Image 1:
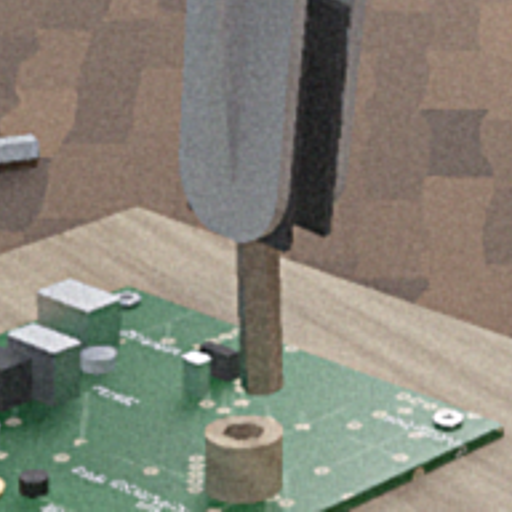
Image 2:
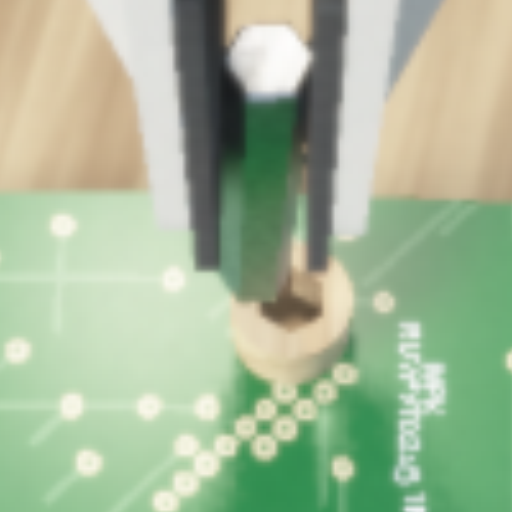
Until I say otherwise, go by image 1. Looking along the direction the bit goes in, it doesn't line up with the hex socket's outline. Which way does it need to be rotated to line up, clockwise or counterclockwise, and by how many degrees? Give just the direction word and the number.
counterclockwise 24

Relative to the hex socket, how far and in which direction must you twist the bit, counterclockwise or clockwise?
Twist it 24° counterclockwise.

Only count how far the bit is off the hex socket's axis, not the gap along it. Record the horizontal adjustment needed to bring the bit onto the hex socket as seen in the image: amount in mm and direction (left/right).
2 mm left

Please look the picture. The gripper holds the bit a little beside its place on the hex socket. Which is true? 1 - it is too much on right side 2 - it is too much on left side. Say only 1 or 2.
1

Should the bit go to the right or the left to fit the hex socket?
It should go to the left.

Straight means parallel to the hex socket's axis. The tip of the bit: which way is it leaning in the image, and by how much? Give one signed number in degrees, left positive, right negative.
-2°

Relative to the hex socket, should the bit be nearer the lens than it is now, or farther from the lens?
Nearer
